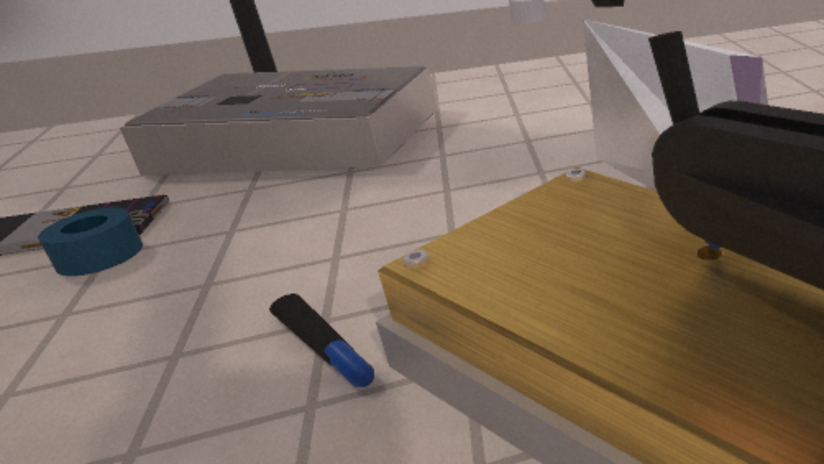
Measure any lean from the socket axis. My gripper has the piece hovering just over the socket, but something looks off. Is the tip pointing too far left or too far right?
Too far right.
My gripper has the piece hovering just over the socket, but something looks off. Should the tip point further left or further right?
Further left.
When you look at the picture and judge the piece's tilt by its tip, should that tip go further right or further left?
The tip should go further left.
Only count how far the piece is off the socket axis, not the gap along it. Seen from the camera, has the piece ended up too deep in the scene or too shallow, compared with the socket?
Too shallow
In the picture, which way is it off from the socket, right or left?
right
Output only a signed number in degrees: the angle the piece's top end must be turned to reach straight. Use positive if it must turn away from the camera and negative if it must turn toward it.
-8
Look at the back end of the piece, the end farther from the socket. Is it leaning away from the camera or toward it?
Away
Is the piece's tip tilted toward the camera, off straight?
Yes.
